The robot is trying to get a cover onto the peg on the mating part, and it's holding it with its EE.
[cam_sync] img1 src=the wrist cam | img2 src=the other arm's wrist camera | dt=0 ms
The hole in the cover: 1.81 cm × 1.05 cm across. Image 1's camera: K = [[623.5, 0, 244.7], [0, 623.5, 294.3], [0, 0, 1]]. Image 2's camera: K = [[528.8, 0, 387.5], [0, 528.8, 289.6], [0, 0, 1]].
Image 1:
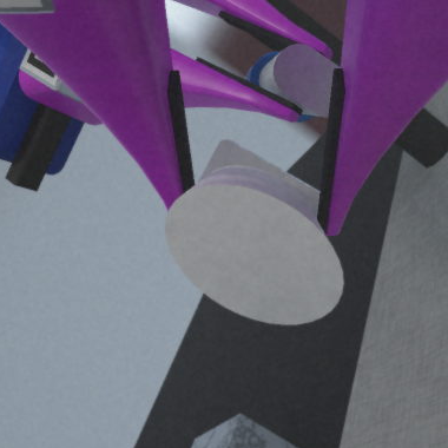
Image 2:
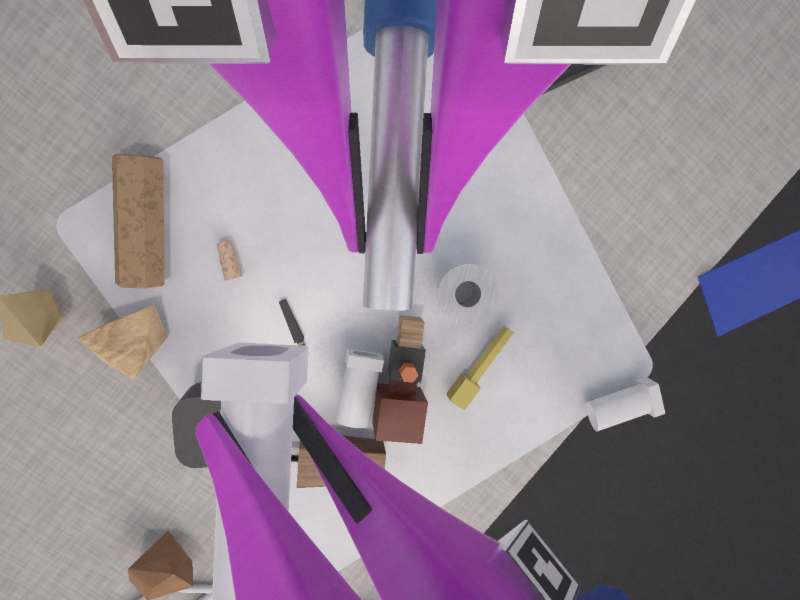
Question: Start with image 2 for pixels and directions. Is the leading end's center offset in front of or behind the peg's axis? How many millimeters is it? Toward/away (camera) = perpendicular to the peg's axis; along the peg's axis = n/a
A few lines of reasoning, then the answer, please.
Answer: Leading end at [261, 350], peg at [387, 304]
Gap along the axis ≈ 11.4 mm
Pushed straight on, it lands at [262, 297]
Its miss has a component of 2.5 px away from the viewer
Scale that way ≈ 0.53 px/mm
Offset = 2.5 / 0.53 = 4.7 mm
So: Behind, 4.7 mm

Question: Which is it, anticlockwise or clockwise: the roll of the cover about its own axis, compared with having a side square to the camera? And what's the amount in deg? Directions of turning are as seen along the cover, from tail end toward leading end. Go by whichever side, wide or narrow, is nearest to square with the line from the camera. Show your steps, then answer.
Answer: Across its leading end, its midline runs from [221, 348] to [300, 352]
Square to the camera, that would run from [219, 349] to [301, 351]
So it's rolled about 13° anticlockwise
So: Anticlockwise, 13 deg

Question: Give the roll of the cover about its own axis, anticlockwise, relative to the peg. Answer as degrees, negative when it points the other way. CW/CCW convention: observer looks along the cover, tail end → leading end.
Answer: 3

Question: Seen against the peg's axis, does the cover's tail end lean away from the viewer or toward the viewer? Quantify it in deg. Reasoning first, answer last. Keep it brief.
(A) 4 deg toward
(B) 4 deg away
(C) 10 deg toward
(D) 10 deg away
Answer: Leading end at [261, 350]
20 mm back along its center line: [256, 442]
If it were straight, that would be at [258, 440]
The difference has a component of 2.8 px toward the viewer
At about 1.83 px/mm, that's 2.8 / 1.83 = 1.5 mm
Its tail end leans asin(1.5 / 20) = 4° that way, so its leading end points away from the viewer
So: A

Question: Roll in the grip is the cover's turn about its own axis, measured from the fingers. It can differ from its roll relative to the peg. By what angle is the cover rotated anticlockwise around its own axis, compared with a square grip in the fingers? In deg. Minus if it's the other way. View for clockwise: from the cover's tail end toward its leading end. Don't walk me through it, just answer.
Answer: -30
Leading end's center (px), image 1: [258, 207]
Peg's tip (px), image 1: [313, 81]
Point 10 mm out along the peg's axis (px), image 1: [321, 79]
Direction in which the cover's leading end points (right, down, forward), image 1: [0.03, -0.25, 0.97]
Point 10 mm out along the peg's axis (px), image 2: [384, 351]
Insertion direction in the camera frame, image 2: [0.05, -0.99, -0.09]
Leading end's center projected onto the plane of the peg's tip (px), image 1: [256, 198]

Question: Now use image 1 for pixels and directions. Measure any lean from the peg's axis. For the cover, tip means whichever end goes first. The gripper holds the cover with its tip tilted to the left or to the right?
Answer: The tip is tilted to the right.

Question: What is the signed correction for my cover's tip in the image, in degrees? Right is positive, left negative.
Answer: -4°
